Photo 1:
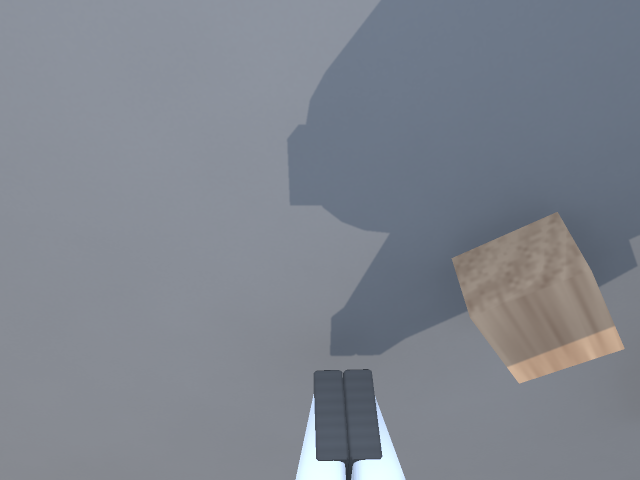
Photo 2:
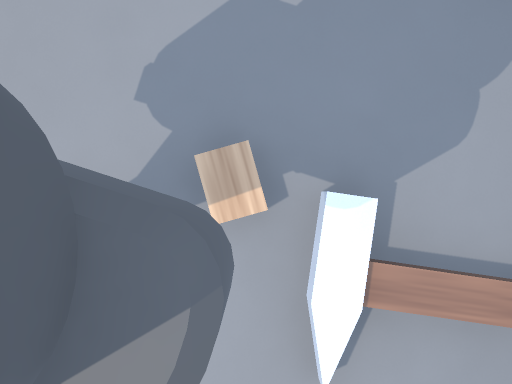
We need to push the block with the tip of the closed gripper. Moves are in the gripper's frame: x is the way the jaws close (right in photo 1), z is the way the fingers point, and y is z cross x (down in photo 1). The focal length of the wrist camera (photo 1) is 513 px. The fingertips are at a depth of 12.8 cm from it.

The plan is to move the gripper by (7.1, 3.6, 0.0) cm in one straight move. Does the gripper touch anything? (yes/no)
no
